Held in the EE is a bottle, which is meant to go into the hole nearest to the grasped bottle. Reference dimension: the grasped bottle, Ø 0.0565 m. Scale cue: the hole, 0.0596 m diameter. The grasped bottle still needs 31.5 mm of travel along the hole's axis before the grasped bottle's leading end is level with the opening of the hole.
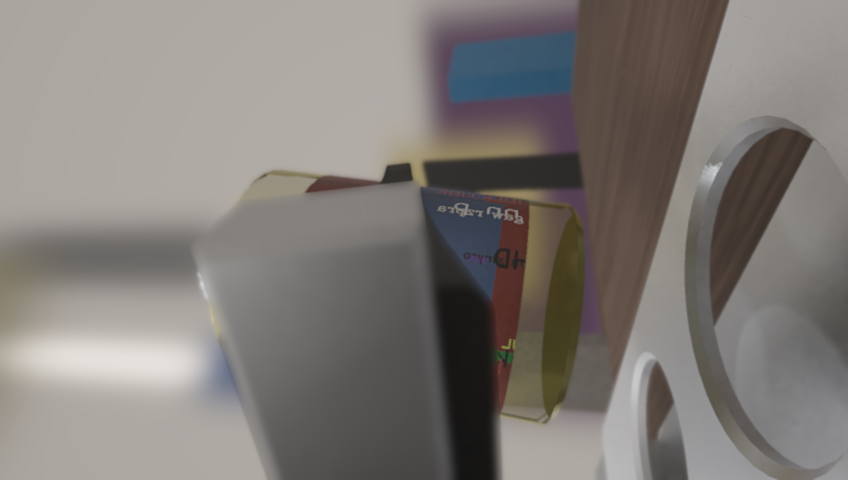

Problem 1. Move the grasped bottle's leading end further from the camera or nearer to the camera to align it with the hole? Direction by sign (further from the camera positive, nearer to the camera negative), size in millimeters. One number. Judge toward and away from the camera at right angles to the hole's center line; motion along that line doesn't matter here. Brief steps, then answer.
Leading end at (559, 312), hole at (744, 290)
Gap along the axis ≈ 31.5 mm
Pushed straight in, it lands at (693, 315)
Its miss has a component of 52.3 px further from the camera
Scale that way ≈ 1.94 px/mm
Offset = 52.3 / 1.94 = 27.0 mm
Final answer: -27.0
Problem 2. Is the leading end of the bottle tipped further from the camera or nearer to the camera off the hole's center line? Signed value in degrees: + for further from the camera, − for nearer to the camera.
5
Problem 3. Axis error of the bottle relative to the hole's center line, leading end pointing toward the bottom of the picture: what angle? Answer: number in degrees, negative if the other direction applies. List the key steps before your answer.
Leading end at (559, 312)
10 mm back along its center line: (521, 306)
If it were straight, that would be at (520, 311)
The difference has a component of 5.3 px toward the top of the picture
At about 3.79 px/mm, that's 5.3 / 3.79 = 1.4 mm
Its rear end leans asin(1.4 / 10) = 8° that way, so its leading end points toward the bottom of the picture
Final answer: 8
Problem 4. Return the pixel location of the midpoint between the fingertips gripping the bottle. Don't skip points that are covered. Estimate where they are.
(412, 270)
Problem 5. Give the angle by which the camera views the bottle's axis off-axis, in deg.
81°
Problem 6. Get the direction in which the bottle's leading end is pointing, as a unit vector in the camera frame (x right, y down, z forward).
[0.98, 0.14, -0.15]
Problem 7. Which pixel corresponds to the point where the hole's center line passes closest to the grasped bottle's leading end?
(569, 288)
